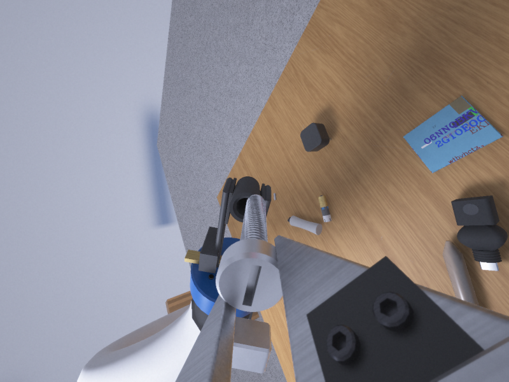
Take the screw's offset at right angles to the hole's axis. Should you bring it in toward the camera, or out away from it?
Out away from it
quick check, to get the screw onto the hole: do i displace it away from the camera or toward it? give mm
away from the camera, 4.3 mm
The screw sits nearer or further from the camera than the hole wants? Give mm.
Nearer, 4.3 mm.
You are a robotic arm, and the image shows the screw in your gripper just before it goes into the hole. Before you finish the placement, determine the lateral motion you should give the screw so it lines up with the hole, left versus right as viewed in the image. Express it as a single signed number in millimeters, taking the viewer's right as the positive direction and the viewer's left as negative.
-6.5 mm
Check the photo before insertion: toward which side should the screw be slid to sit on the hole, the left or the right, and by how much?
The left, 6.5 mm
